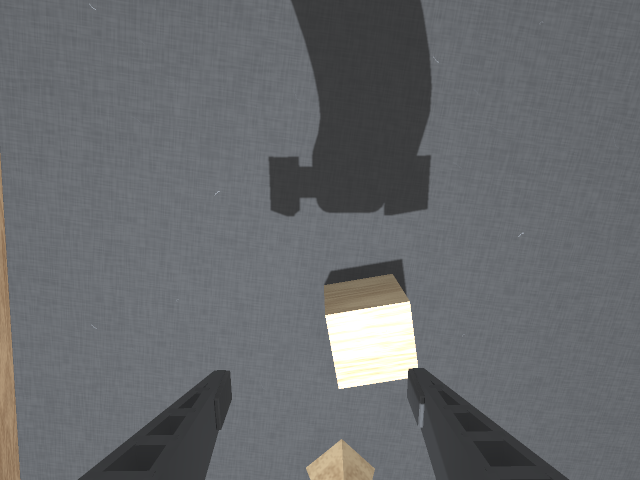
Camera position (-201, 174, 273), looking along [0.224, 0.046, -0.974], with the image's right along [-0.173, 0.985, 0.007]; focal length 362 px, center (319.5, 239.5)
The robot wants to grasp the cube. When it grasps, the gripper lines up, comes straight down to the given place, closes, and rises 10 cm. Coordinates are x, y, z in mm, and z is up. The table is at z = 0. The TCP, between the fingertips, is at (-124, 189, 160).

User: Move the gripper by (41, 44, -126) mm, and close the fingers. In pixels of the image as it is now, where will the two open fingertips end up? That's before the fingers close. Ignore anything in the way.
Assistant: (326, 335) and (412, 334)

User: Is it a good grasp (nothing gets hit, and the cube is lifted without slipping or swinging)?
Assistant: Yes.

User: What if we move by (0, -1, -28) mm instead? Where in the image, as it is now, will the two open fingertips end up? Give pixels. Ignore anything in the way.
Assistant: (243, 344) and (389, 342)

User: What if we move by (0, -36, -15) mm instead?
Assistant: (146, 346) and (306, 345)

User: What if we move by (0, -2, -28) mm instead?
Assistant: (241, 343) and (386, 341)

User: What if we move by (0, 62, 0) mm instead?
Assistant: (404, 410) and (575, 408)

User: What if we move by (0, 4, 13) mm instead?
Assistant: (232, 411) and (428, 409)

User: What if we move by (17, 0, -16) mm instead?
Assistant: (235, 395) and (388, 394)
